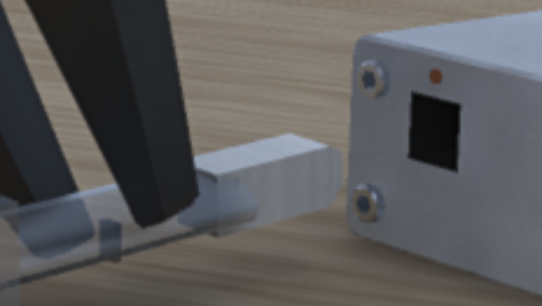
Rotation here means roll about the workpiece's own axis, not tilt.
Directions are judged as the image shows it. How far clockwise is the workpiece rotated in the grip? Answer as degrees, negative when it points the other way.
23.8
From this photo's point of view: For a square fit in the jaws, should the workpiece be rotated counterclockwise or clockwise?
counterclockwise
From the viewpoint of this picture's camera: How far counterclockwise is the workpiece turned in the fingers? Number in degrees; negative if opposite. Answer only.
-23.8
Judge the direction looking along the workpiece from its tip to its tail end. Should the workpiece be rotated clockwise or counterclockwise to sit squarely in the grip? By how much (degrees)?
23.8 deg clockwise
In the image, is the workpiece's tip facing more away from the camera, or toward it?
away
